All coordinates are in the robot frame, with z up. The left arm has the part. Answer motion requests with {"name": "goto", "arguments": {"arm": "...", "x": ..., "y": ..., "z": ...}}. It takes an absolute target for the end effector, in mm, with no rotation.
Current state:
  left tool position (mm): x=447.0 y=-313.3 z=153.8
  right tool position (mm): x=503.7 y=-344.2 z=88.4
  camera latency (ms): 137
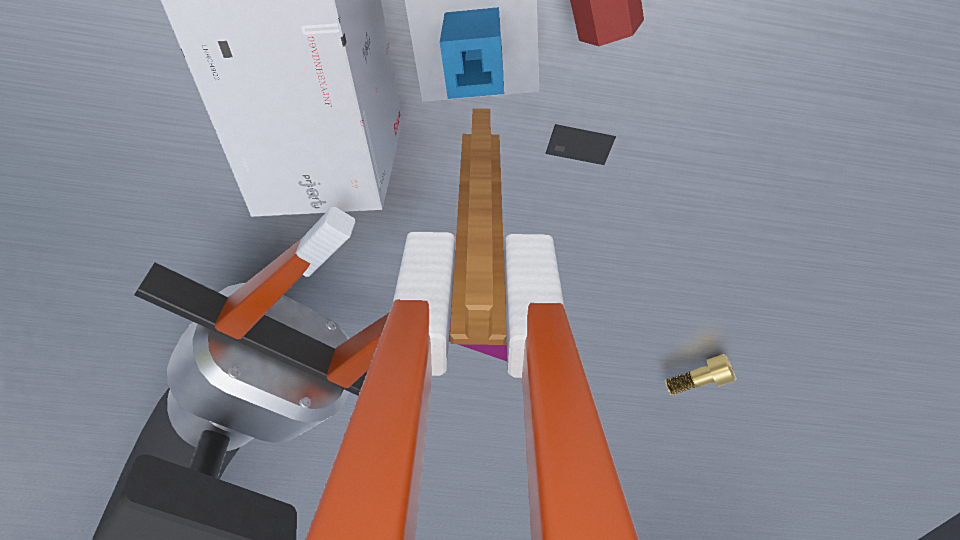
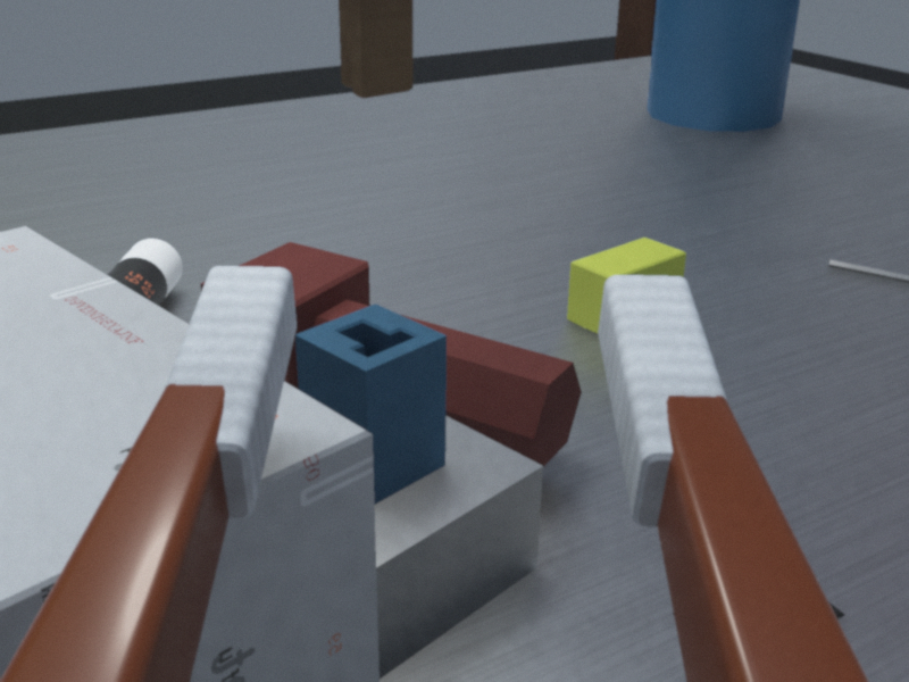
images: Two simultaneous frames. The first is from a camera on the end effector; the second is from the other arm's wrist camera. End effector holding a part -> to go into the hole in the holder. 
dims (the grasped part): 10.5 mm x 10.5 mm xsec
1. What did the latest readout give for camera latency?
137 ms
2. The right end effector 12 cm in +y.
{"name": "goto", "arguments": {"arm": "right", "x": 503.7, "y": -224.2, "z": 88.4}}
